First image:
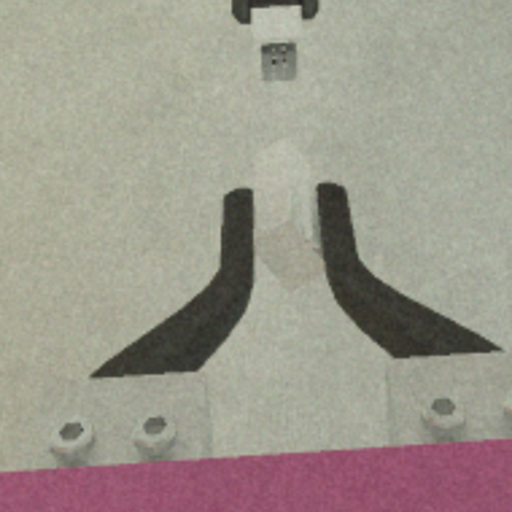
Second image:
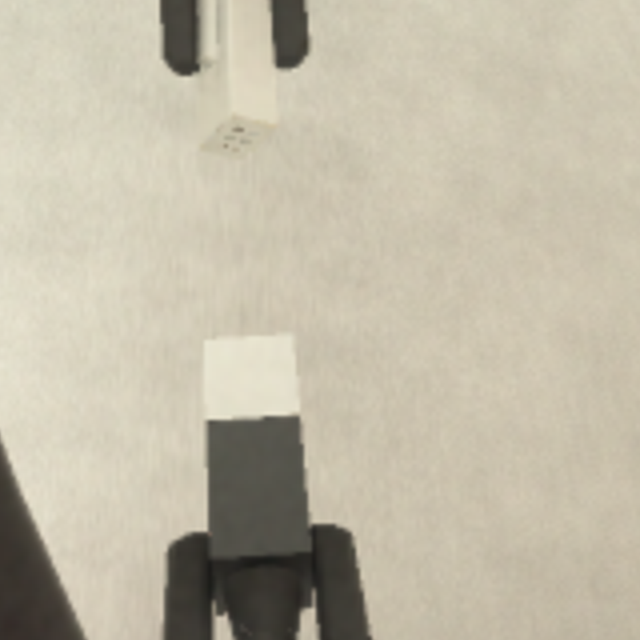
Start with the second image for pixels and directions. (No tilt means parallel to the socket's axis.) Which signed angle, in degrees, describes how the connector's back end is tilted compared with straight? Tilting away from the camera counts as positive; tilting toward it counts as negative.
-11°
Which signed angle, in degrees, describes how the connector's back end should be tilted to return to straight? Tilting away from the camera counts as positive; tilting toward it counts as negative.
+11°
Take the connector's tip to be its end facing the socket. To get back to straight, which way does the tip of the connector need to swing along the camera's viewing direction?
Toward the camera
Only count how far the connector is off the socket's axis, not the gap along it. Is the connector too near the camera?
Yes
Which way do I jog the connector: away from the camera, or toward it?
away
